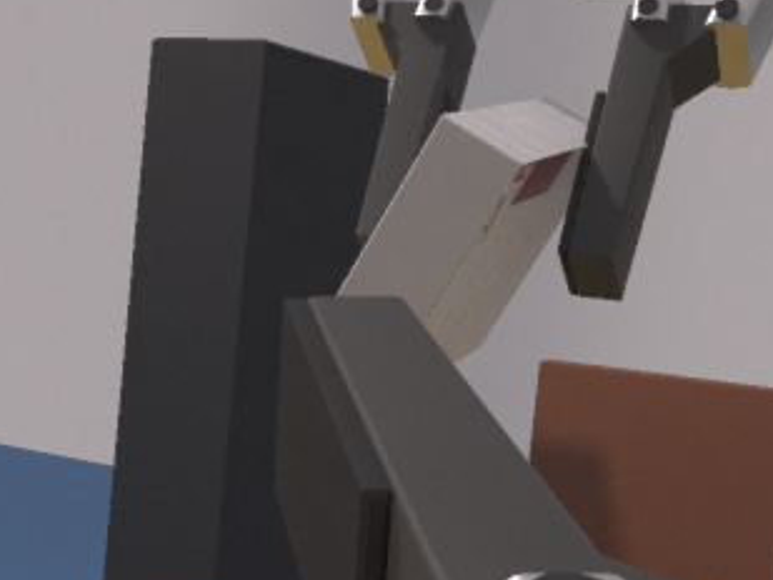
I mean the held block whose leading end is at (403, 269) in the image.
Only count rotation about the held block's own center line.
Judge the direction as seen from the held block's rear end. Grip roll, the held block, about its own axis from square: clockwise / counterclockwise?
Counterclockwise
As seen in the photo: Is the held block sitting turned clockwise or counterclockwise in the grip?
Clockwise
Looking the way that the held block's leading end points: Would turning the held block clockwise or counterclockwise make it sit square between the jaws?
Clockwise
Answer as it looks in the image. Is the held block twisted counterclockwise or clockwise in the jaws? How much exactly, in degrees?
28 deg clockwise
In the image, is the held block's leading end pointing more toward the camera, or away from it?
Toward
